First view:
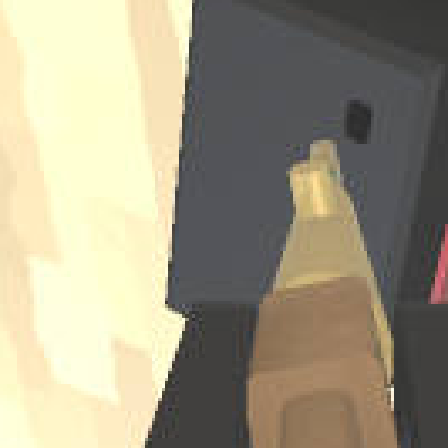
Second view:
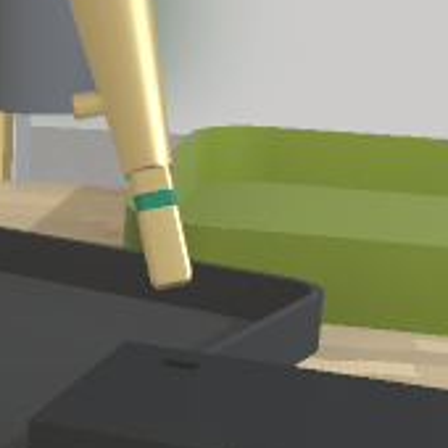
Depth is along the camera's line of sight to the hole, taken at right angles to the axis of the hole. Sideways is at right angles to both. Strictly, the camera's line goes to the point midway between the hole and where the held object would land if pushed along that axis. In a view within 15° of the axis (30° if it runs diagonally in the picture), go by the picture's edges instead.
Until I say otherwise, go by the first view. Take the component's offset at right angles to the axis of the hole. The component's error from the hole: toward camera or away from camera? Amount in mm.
Toward camera, 2.1 mm.
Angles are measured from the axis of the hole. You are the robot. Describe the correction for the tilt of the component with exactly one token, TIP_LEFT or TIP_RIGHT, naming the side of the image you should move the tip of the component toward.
TIP_RIGHT
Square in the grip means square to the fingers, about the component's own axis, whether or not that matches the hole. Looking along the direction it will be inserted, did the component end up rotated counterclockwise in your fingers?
Yes
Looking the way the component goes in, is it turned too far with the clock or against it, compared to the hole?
Against it
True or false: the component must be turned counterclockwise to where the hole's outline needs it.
False
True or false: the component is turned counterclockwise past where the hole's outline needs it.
True
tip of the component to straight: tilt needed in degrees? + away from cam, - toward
-31.6°
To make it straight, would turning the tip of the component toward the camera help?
Yes
